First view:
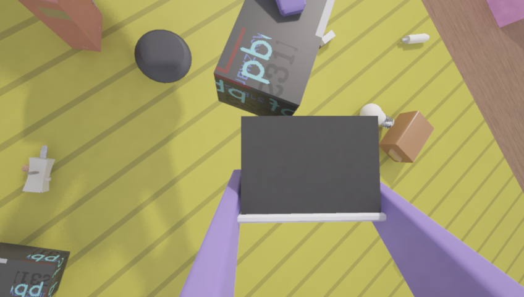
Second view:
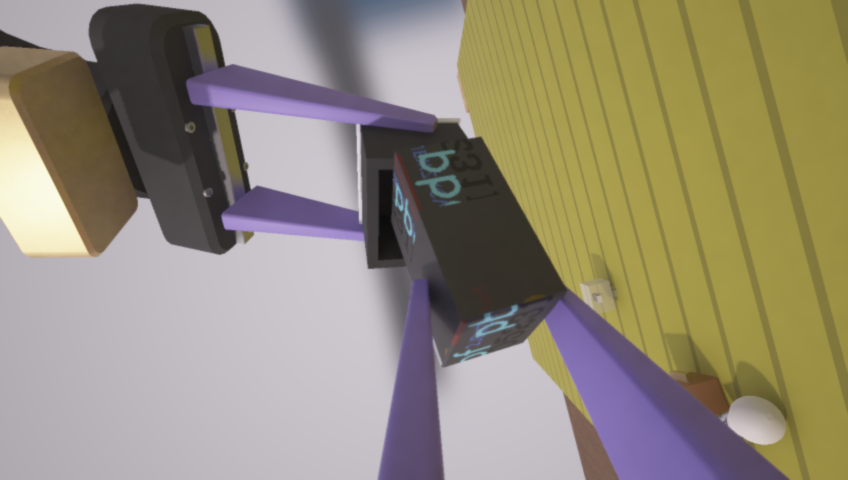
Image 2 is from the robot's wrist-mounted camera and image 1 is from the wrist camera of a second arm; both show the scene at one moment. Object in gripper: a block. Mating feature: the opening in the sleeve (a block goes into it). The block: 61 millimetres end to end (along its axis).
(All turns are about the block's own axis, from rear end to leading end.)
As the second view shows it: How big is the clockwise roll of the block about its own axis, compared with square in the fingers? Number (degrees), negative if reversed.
+6
